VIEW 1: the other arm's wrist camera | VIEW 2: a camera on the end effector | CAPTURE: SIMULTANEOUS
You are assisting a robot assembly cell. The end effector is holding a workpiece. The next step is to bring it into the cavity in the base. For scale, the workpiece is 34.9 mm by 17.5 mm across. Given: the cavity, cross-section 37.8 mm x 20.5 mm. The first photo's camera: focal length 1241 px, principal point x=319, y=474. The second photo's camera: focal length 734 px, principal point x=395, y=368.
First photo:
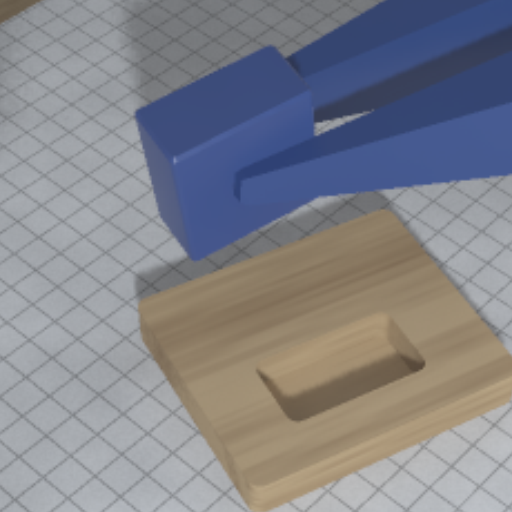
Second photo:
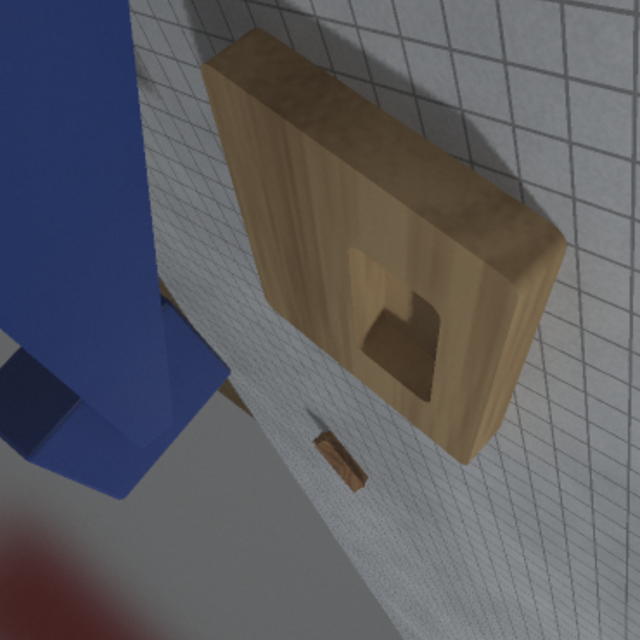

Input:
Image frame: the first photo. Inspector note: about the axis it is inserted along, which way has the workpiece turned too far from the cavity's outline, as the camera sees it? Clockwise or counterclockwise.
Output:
counterclockwise
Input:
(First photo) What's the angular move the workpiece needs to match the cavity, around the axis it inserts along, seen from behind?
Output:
2.3 degrees clockwise
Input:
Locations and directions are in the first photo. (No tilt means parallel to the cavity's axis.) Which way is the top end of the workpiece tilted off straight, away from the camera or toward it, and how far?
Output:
Toward the camera, 7.8 degrees
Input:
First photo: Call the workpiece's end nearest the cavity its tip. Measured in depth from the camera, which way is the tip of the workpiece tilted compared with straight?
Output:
Away from the camera
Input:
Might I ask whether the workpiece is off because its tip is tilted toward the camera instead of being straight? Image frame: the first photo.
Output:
No
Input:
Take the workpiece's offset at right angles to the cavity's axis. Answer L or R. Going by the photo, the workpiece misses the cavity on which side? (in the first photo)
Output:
L
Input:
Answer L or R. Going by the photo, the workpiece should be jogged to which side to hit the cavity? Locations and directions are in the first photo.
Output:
R
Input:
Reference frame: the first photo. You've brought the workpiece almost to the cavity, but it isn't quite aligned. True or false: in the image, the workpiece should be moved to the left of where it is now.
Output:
False
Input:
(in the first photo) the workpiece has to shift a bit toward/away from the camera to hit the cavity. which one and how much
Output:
toward, 28.1 mm
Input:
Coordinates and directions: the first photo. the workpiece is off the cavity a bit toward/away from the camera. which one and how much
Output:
away, 28.1 mm
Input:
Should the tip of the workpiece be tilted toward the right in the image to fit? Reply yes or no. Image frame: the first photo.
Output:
no
